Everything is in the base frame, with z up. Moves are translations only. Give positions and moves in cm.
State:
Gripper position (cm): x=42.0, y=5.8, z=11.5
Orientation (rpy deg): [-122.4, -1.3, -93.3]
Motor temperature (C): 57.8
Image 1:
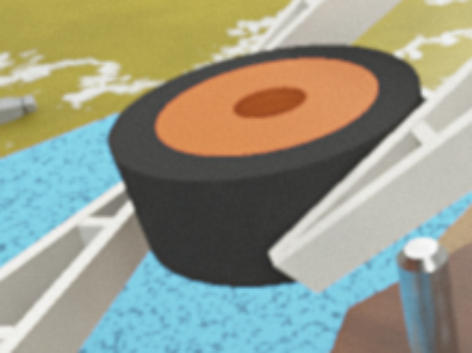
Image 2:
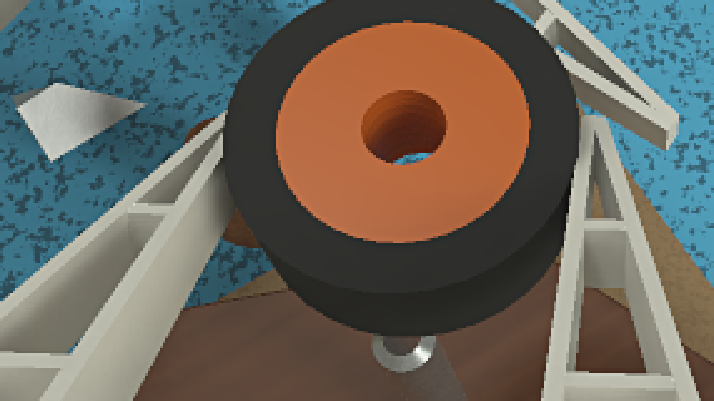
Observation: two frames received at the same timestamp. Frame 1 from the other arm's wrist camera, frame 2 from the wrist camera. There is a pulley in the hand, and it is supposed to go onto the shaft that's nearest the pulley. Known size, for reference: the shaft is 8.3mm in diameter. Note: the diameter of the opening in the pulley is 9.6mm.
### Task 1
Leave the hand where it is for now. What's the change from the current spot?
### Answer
x=0.0, y=0.0, z=0.0
